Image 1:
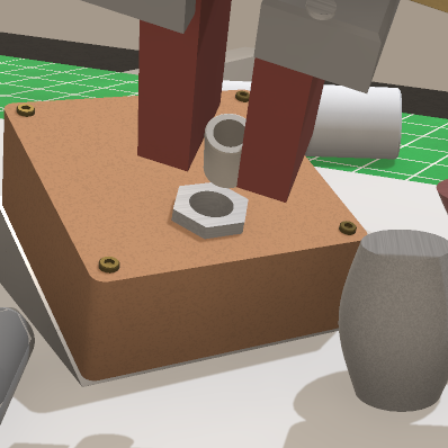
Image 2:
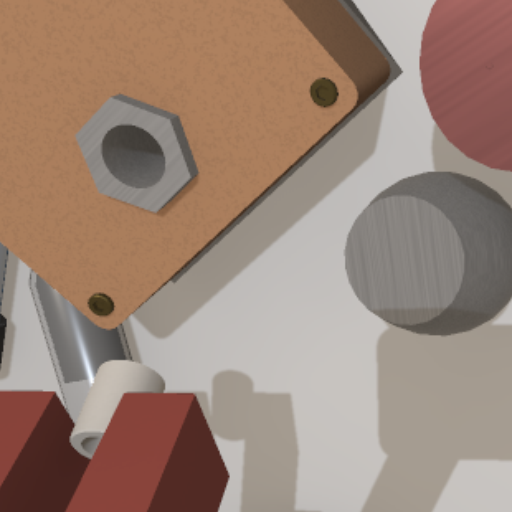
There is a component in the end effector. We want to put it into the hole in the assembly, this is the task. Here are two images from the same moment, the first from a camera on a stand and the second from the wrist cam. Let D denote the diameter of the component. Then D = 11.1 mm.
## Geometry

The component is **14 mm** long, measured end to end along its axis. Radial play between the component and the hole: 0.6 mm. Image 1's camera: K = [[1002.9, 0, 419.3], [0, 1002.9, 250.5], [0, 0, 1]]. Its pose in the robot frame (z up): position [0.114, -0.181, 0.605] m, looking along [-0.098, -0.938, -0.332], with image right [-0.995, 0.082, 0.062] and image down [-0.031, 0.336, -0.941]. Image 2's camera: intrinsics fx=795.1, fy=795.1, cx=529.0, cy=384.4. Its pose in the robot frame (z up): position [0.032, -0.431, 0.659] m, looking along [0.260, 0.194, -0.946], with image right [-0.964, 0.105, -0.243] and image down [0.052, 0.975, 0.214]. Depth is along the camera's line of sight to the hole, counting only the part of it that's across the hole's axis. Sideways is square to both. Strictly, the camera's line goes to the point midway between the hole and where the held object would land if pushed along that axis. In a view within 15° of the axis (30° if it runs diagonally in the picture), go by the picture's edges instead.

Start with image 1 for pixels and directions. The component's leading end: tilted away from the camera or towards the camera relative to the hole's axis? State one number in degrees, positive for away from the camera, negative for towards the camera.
24.4
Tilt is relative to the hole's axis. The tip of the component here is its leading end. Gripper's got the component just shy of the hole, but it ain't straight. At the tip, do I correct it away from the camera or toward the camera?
Toward
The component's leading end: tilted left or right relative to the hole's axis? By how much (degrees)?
3.3° right
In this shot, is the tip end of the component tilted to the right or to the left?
It's tilted to the right.
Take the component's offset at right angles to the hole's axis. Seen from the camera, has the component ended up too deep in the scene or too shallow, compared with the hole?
Too shallow
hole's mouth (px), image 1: (211, 203)
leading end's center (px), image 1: (227, 168)
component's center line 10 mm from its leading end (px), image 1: (229, 144)
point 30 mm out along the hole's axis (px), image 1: (227, 111)
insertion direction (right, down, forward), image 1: [-0.26, 0.78, 0.57]
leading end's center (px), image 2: (132, 379)
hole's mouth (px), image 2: (133, 157)
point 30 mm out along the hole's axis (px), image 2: (48, 199)
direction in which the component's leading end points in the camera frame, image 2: [0.01, -0.80, 0.59]
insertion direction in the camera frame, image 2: [0.03, -0.48, 0.88]
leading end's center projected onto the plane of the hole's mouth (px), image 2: (205, 304)
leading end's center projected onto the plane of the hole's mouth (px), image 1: (207, 277)
